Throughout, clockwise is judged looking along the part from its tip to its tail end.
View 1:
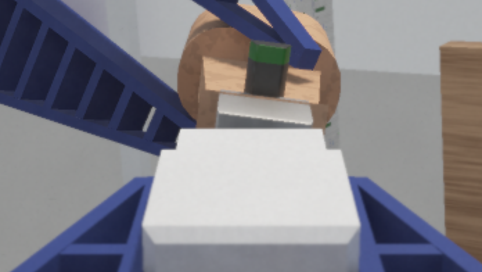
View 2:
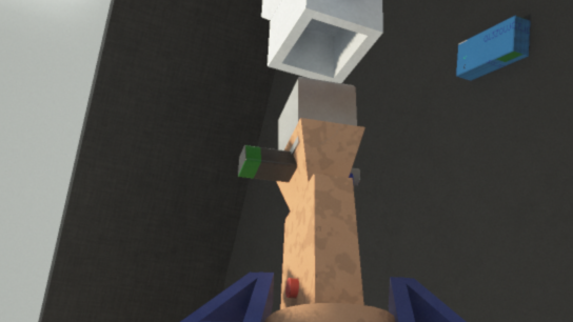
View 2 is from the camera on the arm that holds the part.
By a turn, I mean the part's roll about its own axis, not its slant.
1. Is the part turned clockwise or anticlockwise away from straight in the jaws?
Anticlockwise
